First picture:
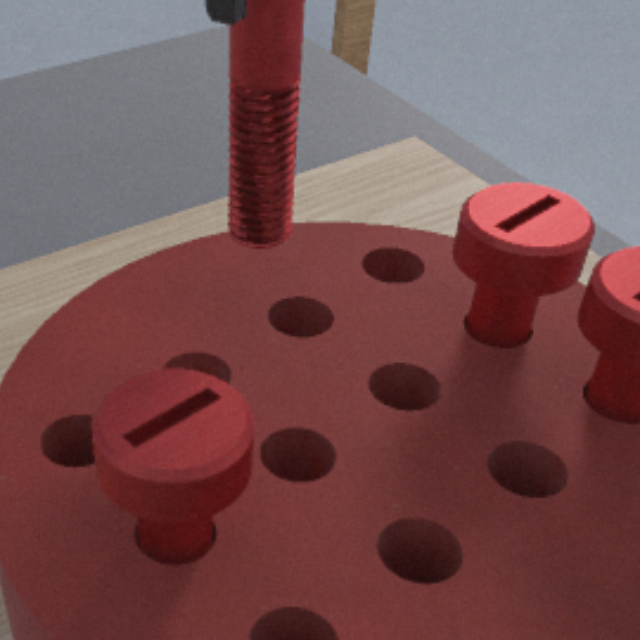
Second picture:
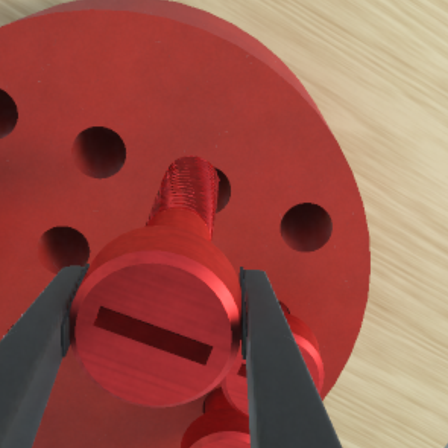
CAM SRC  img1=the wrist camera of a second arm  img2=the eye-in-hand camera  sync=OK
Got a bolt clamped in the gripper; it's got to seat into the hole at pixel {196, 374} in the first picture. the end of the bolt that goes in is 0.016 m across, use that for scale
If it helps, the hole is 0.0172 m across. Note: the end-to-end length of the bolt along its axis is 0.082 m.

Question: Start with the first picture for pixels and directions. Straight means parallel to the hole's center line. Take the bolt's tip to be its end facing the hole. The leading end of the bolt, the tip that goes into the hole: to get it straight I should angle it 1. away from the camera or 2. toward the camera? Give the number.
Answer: 2
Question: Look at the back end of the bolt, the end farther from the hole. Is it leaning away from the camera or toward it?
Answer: Toward it
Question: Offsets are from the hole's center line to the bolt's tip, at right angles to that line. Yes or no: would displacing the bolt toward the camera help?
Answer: Yes
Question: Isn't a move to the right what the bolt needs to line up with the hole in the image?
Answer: No
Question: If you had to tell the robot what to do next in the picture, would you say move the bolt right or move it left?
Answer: I'd say move it left.
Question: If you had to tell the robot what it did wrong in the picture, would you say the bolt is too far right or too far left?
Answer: I'd say it's too far right.
